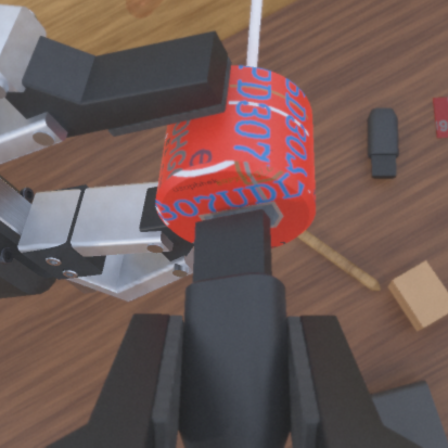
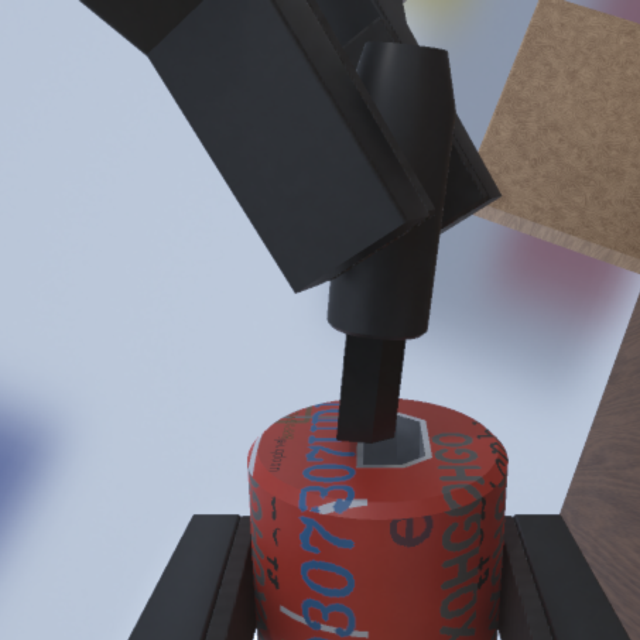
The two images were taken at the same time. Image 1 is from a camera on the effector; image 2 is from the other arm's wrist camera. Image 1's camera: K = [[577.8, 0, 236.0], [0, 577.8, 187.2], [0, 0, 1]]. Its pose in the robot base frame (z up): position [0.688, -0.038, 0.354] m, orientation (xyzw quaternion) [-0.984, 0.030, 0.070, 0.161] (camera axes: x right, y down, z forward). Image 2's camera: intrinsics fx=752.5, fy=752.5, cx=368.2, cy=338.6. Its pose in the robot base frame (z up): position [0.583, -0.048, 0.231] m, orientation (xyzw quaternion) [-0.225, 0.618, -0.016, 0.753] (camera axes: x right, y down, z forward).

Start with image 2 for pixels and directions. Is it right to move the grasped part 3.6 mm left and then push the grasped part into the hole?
Not yet. That move goes the wrong way. Swing the grasped part's rear end 5.7 deg left, pivoting on its tip. Move the grasped part 3.6 mm right. Then push it straight in.
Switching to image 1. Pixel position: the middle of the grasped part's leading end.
(235, 222)
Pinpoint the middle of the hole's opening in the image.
(243, 220)
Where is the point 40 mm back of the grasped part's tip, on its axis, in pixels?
(234, 433)
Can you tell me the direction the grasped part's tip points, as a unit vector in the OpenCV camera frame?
[0.00, -0.86, 0.51]
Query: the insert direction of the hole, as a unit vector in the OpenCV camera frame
[0.05, -0.81, 0.58]
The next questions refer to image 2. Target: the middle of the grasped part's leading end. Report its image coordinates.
(365, 419)
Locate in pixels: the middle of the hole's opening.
(393, 438)
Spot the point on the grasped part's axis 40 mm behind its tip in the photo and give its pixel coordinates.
(399, 98)
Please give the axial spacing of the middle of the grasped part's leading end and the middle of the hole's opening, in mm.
2.7 mm
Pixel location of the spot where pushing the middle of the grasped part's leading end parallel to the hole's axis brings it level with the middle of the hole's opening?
(365, 439)
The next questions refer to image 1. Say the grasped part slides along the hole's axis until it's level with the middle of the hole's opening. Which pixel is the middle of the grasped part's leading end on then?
(235, 211)
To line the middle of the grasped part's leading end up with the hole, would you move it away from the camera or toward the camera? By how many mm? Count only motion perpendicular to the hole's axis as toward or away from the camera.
away, 3.2 mm
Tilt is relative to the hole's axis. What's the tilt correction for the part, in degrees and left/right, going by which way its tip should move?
2.7° right
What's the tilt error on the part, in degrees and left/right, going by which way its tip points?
2.7° left
